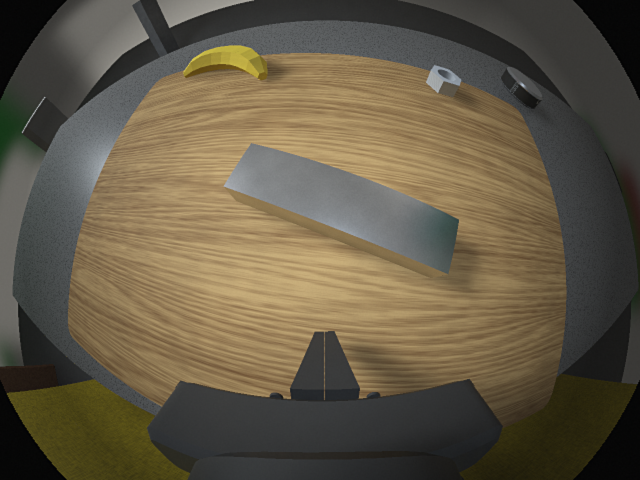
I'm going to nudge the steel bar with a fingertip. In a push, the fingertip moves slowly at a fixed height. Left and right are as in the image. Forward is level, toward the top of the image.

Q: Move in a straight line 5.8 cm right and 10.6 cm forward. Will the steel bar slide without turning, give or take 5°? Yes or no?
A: No
